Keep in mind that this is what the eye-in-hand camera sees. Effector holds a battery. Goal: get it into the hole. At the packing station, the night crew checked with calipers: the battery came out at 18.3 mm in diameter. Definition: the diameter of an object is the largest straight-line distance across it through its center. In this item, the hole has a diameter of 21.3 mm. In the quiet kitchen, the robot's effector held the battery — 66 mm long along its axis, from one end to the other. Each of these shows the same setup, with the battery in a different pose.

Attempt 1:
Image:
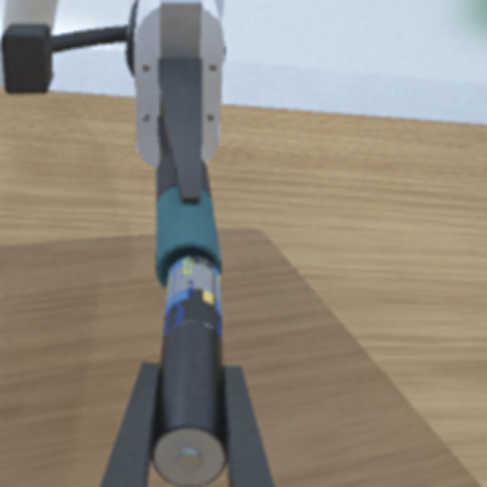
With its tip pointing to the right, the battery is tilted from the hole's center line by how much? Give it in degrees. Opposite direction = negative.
+4

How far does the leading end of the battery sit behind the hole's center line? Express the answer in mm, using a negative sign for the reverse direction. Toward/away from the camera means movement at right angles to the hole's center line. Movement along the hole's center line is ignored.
-3.3

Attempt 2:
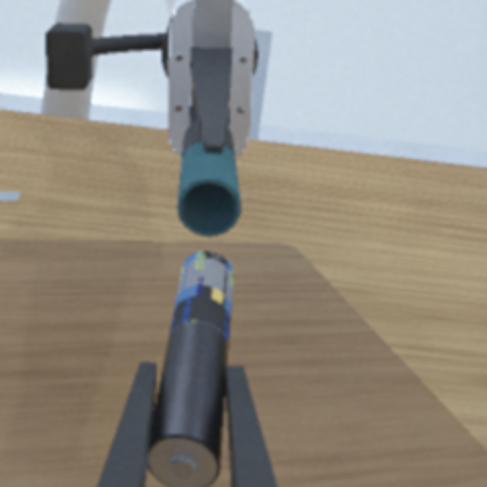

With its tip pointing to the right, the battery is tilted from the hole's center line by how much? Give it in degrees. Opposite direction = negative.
+6

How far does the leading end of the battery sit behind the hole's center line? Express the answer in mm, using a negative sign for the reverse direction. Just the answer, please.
+12.8

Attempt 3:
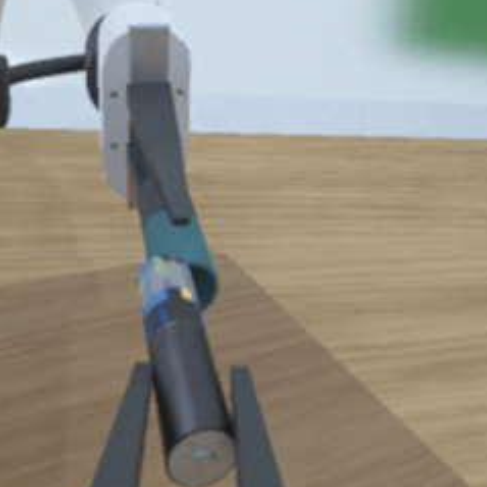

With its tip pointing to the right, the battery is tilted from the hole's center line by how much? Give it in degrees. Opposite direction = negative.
0

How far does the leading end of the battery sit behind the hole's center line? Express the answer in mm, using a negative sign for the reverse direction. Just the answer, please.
-12.6

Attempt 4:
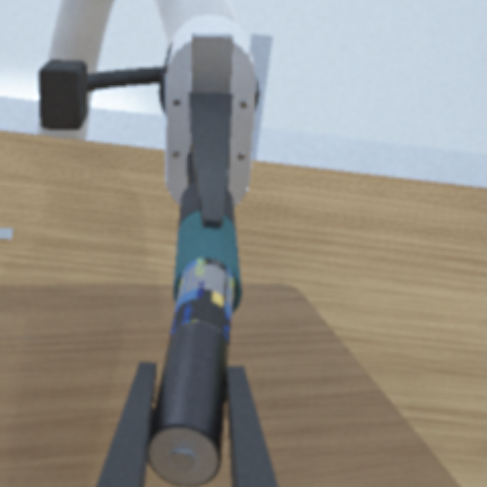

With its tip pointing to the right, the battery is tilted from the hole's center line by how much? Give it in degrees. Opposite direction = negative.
+6

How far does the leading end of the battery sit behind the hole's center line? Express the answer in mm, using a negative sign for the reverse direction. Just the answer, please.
-6.1

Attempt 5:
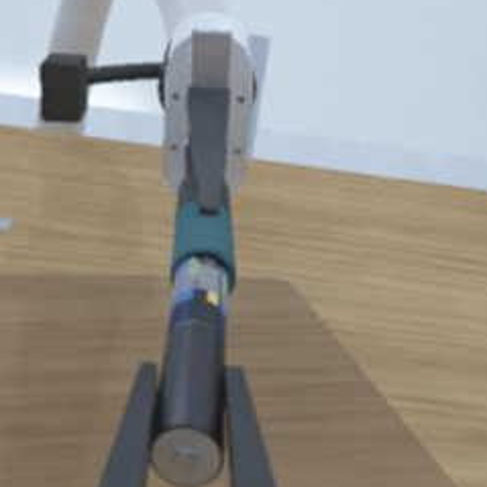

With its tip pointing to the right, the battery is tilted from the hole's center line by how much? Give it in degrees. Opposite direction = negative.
+3

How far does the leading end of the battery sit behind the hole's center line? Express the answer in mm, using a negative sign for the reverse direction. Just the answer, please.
-5.5

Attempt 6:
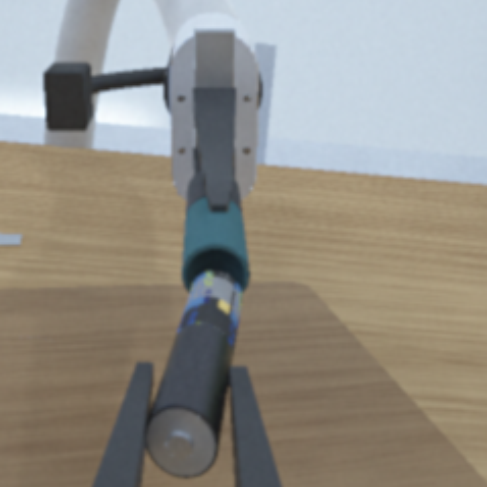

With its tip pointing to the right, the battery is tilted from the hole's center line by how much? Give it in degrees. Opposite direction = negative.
+9

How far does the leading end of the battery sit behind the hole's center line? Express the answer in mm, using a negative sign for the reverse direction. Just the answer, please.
+5.1

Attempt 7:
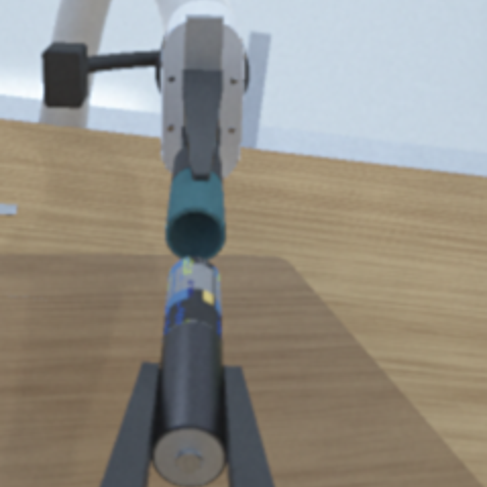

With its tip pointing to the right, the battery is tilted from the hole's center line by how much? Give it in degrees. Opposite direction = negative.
0

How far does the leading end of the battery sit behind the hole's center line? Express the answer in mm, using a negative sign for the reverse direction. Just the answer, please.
0.0

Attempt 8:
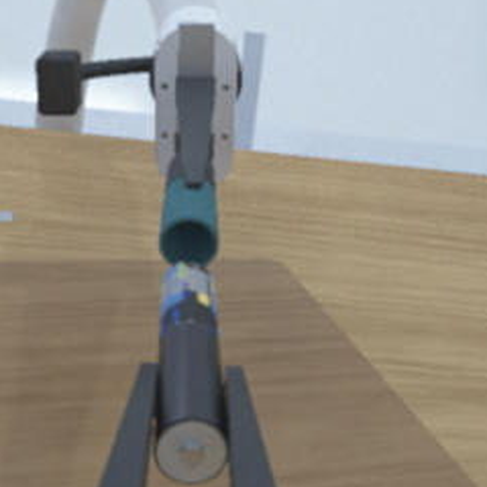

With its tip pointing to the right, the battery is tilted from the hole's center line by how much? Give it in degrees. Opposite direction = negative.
-2

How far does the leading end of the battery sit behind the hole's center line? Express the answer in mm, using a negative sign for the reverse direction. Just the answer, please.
-2.8
